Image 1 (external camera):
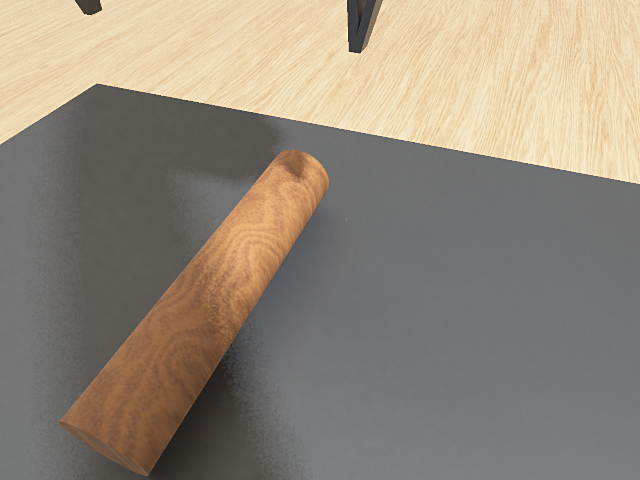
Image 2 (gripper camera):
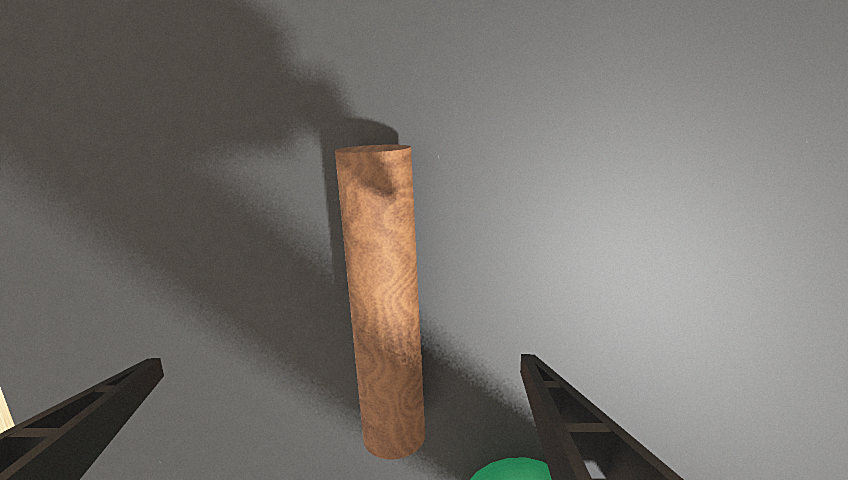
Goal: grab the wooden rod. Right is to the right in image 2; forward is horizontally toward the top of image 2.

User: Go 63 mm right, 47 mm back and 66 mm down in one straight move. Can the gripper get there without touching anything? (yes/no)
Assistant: yes
